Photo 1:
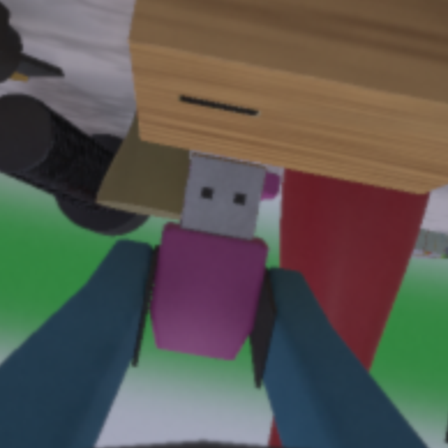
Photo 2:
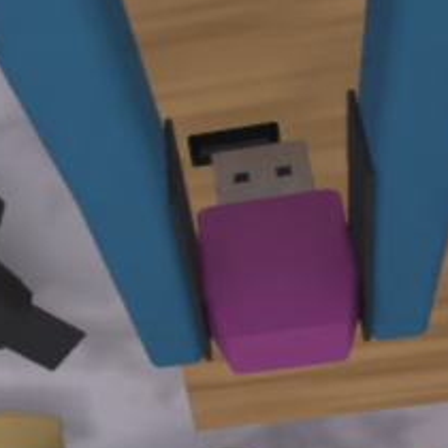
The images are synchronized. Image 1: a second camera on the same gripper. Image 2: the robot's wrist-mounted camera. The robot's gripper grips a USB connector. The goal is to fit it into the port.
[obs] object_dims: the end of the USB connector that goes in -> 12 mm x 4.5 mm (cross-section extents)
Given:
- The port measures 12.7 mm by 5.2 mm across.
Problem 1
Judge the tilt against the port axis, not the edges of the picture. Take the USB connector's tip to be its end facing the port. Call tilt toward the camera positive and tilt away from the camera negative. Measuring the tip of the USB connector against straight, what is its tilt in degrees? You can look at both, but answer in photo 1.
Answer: +11°
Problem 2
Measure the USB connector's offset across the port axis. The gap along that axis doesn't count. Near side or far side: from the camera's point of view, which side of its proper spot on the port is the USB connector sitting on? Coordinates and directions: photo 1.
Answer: Near side
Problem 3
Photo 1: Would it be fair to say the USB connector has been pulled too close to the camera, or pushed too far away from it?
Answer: pulled
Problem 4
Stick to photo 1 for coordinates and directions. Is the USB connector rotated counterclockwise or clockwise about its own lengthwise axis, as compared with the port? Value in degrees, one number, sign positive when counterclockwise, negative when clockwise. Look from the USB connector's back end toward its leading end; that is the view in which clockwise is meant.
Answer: 0
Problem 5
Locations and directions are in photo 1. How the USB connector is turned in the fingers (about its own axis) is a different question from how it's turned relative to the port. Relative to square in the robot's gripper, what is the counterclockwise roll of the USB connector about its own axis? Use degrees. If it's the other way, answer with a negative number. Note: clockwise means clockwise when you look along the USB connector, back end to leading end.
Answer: 0
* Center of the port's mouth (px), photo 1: (219, 105)
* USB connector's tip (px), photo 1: (229, 159)
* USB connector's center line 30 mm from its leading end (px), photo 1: (196, 339)
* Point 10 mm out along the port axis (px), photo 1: (208, 166)
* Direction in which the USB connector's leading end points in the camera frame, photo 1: [0.18, -0.97, -0.17]
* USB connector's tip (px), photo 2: (259, 158)
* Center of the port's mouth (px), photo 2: (234, 144)
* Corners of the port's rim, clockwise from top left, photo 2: (186, 135), (278, 120), (282, 154), (191, 168)
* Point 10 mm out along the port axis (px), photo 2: (238, 181)
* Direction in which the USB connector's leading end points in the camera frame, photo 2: [-0.03, -0.78, 0.63]
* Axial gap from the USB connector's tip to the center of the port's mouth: 9 mm
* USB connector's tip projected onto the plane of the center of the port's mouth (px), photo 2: (255, 127)
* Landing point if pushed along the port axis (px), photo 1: (238, 107)
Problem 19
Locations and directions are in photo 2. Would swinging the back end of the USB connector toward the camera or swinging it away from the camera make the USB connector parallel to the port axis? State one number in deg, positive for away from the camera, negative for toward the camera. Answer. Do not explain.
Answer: -11
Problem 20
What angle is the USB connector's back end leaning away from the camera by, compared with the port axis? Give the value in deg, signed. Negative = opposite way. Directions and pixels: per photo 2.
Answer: 11
